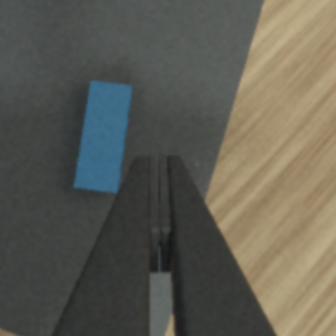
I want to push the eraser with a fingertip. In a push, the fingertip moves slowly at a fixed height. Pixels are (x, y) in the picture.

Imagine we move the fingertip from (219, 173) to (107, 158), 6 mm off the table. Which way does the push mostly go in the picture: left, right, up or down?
left

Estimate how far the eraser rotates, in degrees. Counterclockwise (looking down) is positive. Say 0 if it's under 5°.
-23
